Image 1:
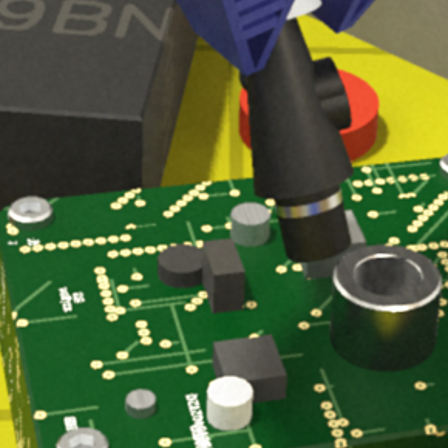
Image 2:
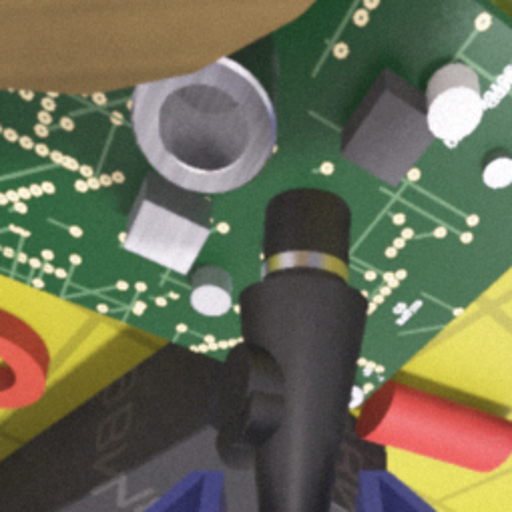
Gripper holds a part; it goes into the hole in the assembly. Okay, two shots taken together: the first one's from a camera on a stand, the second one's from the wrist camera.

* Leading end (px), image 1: [319, 250]
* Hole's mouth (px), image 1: [387, 275]
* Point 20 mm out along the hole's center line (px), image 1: [397, 159]
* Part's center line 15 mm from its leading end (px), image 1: [297, 149]
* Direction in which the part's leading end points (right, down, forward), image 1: [0.20, 0.97, 0.15]
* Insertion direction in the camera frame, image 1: [-0.08, 0.90, 0.44]
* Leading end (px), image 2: [308, 210]
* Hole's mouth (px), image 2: [203, 131]
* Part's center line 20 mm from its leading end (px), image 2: [299, 392]
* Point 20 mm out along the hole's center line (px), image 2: [190, 266]
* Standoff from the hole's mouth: 8.2 mm
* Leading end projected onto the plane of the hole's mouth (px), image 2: [308, 158]
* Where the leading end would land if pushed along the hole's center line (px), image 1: [316, 297]

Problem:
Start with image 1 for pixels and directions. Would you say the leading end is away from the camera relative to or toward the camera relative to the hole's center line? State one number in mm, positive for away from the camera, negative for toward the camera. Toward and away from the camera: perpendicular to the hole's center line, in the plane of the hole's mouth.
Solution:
-6.6

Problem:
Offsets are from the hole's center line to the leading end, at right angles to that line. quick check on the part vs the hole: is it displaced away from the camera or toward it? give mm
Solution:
toward the camera, 6.6 mm

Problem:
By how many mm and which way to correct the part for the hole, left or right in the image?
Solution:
10.1 mm right

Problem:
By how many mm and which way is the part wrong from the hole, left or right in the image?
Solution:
10.1 mm left

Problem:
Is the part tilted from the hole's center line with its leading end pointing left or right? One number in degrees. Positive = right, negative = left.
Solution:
16

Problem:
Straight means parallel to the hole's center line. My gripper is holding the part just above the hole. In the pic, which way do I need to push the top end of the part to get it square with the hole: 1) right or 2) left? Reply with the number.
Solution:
1

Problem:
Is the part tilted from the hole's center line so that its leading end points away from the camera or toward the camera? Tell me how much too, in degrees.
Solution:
17° toward
